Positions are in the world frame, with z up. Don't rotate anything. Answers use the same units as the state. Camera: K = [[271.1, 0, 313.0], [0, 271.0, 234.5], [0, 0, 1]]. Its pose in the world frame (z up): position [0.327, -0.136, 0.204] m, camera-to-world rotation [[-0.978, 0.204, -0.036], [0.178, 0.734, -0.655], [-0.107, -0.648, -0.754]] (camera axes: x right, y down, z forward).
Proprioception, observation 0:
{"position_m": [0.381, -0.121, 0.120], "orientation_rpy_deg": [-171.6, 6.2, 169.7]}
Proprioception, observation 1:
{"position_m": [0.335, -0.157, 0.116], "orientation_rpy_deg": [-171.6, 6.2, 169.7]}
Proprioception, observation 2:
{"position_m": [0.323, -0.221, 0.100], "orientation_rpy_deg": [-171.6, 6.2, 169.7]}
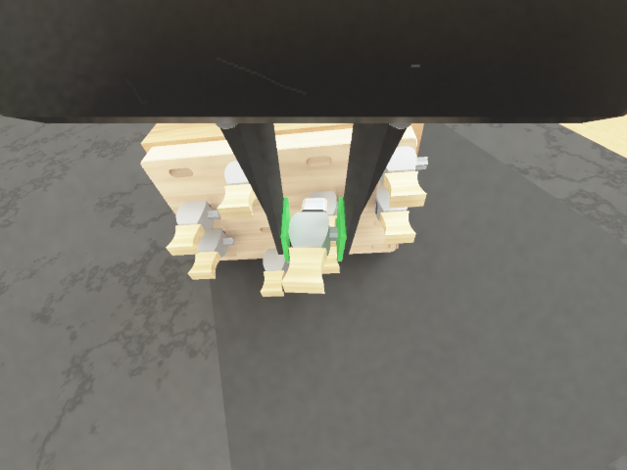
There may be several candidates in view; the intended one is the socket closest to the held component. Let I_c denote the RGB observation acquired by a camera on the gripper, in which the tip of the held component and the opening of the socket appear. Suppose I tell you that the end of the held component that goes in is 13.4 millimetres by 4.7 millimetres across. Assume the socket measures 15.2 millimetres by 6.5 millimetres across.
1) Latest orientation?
[-171.6, 6.2, 169.7]

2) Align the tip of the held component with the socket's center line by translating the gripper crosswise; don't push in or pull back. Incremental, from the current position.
[-0.002, 0.000, 0.004]

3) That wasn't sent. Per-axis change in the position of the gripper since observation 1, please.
[-0.012, -0.064, -0.016]
